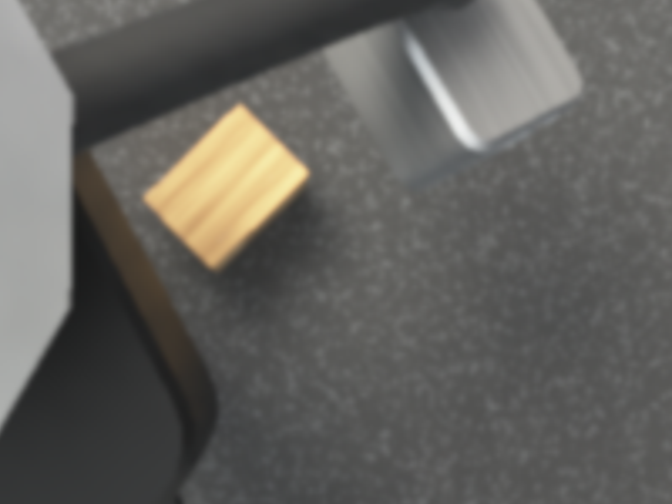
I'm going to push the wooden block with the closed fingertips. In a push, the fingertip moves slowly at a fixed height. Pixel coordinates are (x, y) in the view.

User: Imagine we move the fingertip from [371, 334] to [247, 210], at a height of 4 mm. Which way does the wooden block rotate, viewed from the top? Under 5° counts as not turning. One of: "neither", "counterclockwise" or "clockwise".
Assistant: neither
